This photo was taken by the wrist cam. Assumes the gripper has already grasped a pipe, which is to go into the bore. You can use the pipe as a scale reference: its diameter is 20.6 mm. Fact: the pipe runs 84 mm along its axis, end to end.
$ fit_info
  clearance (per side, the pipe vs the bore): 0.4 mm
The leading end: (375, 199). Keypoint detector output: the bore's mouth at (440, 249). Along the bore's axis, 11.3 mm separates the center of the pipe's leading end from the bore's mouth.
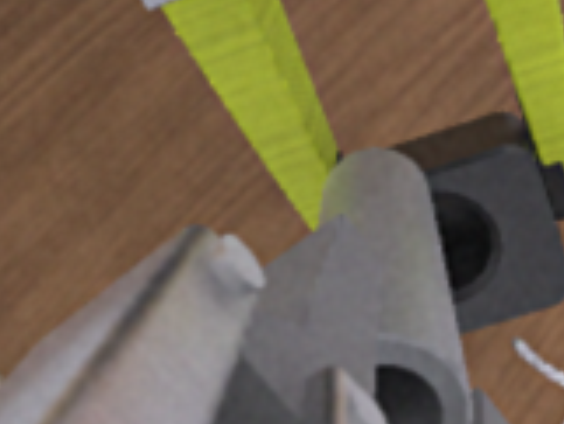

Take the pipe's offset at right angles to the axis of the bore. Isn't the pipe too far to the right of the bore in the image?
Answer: No

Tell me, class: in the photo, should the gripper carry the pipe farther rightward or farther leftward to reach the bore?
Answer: It should carry it farther rightward.

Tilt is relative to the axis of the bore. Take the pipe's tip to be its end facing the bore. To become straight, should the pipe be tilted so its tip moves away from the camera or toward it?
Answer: It should be tilted so its tip moves toward the camera.

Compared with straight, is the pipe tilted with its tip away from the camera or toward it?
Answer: It's tilted with its tip away from the camera.

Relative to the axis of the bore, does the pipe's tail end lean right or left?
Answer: right

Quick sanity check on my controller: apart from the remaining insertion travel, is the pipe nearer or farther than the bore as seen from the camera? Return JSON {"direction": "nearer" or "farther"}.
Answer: {"direction": "nearer"}
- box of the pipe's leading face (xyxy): [322, 147, 429, 250]
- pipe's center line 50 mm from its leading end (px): (379, 302)
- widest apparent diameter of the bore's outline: 103 px
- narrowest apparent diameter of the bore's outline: 95 px
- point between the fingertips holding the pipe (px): (383, 358)
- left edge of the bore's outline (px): (389, 243)
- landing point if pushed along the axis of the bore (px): (380, 181)
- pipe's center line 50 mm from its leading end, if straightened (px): (350, 312)
